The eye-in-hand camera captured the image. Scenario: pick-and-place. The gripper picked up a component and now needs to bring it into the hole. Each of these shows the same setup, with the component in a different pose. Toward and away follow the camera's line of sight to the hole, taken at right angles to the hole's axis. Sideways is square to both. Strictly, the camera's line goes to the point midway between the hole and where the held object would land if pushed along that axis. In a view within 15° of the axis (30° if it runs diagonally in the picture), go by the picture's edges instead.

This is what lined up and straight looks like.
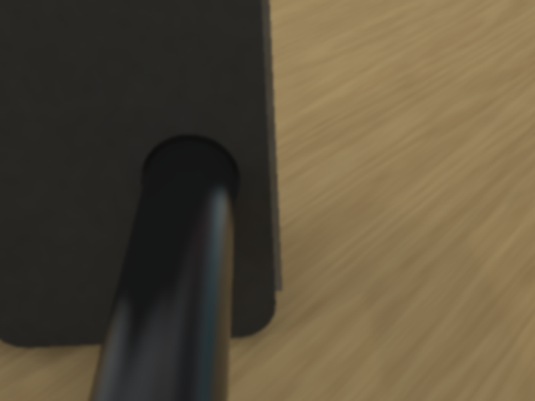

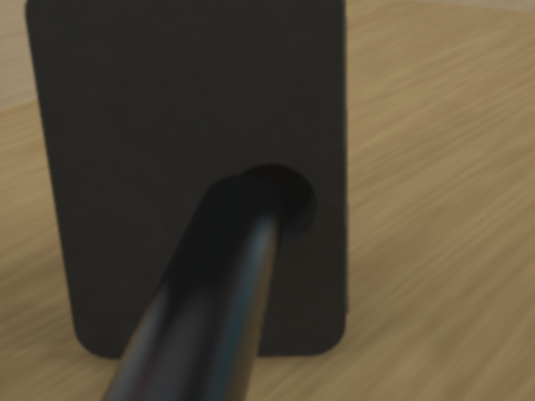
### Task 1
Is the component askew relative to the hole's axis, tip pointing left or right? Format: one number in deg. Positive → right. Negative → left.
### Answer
4.6
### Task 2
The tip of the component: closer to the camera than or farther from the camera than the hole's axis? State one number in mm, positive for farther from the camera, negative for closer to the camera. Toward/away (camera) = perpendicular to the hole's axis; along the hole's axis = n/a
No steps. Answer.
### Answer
-2.9
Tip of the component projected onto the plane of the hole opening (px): [245, 191]
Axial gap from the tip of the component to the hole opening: 12.4 mm

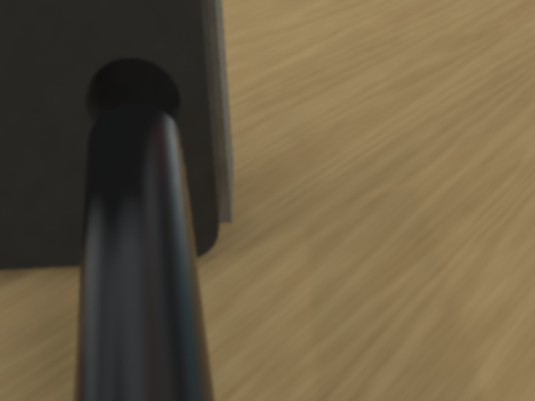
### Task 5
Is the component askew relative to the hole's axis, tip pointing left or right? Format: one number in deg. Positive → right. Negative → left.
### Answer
-9.3
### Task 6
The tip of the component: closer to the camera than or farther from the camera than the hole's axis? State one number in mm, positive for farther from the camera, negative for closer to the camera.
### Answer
1.3
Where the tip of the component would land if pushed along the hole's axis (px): [144, 113]
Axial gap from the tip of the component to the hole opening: 17.0 mm

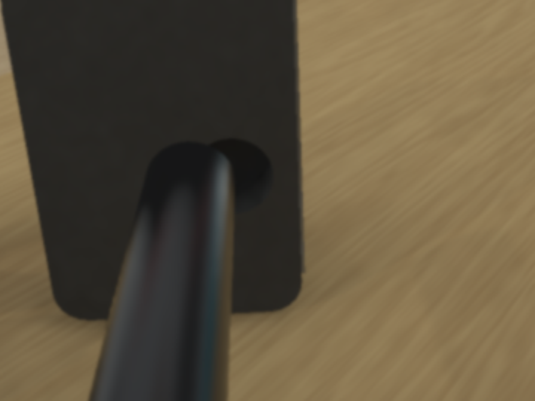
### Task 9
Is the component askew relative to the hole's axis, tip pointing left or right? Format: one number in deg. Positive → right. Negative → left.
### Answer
0.0
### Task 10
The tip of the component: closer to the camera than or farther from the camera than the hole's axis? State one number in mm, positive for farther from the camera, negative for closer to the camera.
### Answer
-12.2
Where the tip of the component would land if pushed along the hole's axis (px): [198, 125]
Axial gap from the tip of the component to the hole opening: 30.0 mm

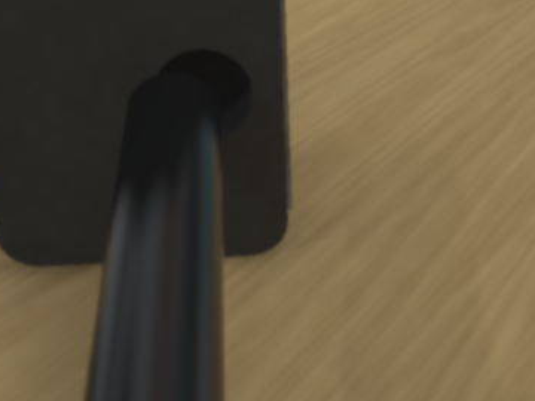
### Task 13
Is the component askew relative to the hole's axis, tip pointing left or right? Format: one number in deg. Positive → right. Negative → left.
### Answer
-2.1
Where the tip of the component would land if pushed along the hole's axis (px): [176, 95]
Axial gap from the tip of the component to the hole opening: 8.0 mm

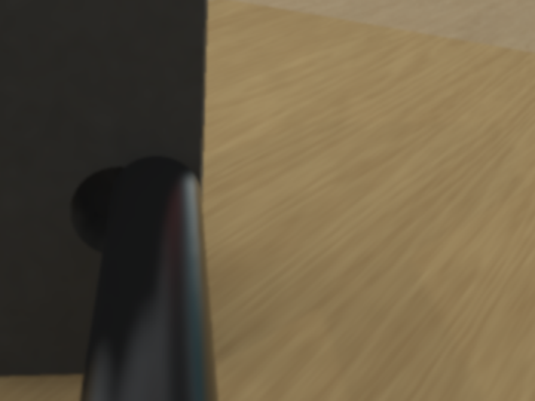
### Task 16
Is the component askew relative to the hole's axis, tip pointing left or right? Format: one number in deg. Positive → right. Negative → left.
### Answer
0.8
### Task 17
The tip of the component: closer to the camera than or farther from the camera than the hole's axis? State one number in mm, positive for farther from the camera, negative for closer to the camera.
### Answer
-3.9
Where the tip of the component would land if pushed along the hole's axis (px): [156, 196]
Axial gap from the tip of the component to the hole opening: 0.7 mm

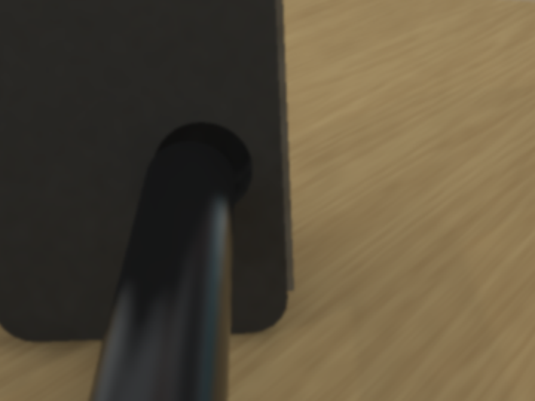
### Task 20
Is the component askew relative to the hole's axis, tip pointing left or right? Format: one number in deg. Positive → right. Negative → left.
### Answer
-1.3
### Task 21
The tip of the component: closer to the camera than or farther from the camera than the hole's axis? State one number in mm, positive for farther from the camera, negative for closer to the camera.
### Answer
2.6
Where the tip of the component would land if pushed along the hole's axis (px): [190, 179]
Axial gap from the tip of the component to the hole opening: 1.9 mm
